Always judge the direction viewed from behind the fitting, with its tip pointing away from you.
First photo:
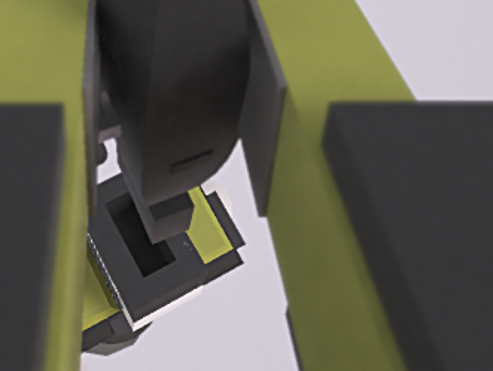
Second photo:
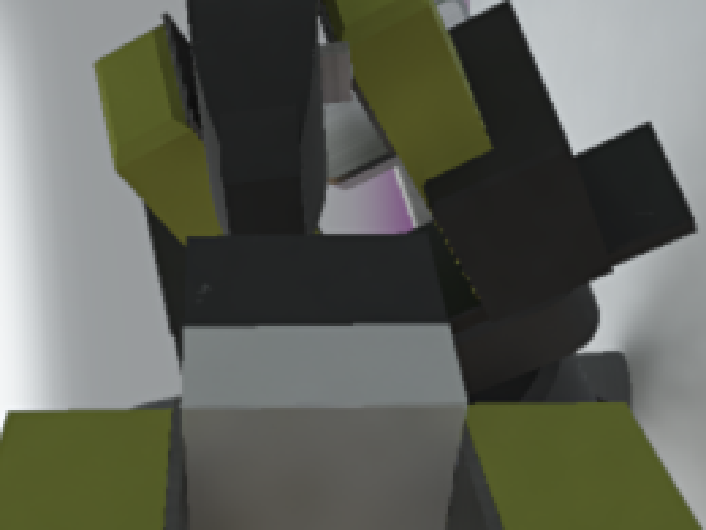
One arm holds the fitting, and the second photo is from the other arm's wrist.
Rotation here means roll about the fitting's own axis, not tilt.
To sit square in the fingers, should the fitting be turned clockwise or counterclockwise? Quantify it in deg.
clockwise, 21.7 degrees
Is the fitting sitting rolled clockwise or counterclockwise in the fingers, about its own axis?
counterclockwise
